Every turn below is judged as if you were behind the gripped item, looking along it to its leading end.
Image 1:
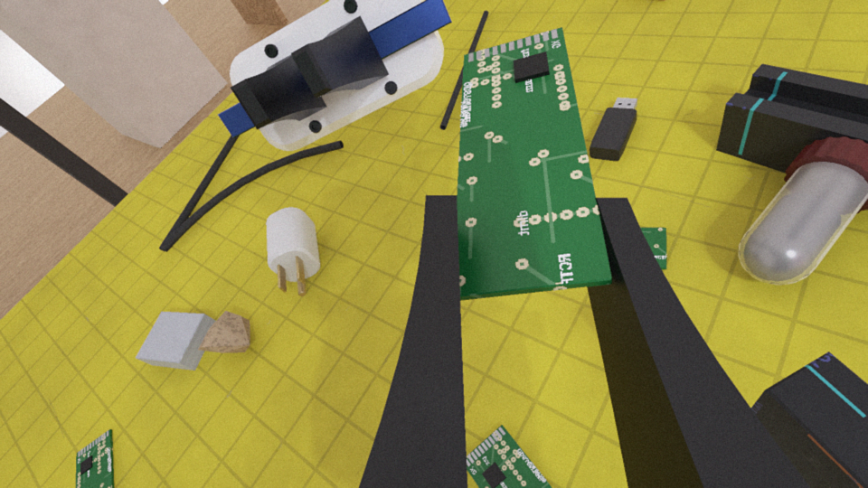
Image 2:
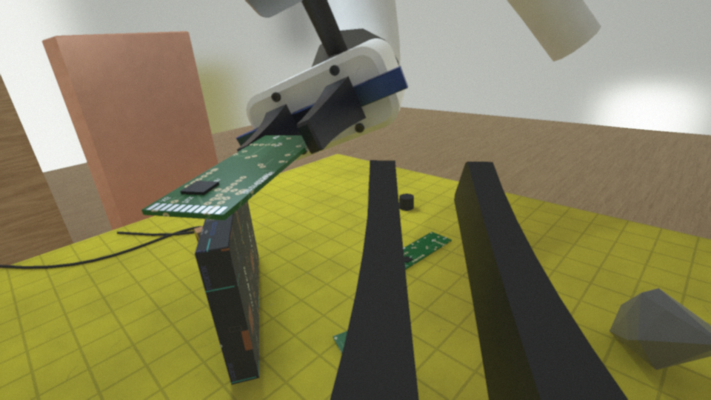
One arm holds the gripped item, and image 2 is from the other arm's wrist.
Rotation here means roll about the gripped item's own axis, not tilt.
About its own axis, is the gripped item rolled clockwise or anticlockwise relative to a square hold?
Anticlockwise
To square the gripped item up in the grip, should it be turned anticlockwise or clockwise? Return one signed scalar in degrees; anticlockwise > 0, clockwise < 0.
-19.7
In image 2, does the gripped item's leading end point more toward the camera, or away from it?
Toward
